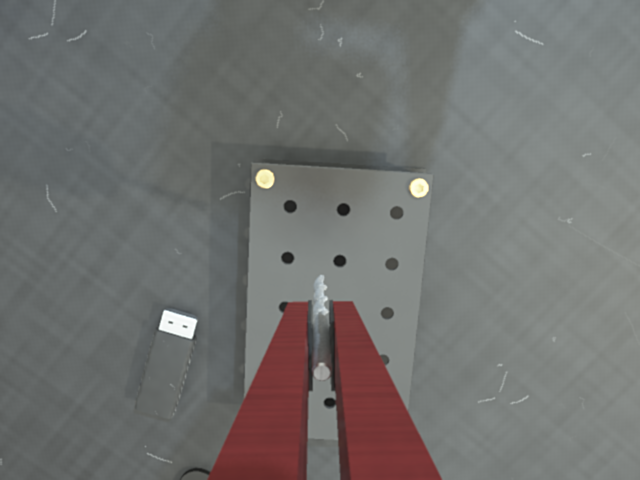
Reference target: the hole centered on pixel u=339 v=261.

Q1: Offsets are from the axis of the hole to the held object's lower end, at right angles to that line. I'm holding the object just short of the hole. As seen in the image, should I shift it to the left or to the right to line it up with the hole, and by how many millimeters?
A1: To the right, 7.6 mm
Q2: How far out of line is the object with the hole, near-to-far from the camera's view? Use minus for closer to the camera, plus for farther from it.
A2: -2.1 mm
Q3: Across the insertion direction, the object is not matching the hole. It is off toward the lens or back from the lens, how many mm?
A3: Toward the lens, 2.1 mm.
